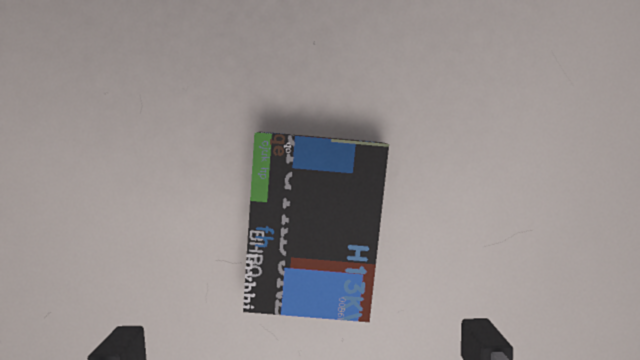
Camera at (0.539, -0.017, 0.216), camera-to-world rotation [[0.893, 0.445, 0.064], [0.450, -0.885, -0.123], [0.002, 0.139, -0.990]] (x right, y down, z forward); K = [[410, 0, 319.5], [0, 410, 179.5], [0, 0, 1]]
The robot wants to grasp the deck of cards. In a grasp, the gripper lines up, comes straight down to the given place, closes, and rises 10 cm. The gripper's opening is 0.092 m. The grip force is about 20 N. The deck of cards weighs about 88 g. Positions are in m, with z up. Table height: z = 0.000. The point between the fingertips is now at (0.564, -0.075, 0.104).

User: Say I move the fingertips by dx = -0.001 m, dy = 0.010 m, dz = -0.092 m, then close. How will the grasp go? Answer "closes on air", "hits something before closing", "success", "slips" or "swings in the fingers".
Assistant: success

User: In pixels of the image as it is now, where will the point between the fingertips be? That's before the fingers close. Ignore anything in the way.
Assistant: (317, 229)

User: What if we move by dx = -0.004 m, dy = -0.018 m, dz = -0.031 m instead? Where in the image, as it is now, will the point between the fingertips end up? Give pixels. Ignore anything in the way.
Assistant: (276, 332)

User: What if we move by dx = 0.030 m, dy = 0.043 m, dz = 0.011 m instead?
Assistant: (478, 272)

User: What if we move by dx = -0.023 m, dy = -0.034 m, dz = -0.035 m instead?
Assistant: (214, 340)

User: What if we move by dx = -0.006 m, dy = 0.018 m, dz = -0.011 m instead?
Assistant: (313, 267)

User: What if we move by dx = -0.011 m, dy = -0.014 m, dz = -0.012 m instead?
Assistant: (254, 342)

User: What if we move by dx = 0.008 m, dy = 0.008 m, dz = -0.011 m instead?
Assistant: (337, 311)
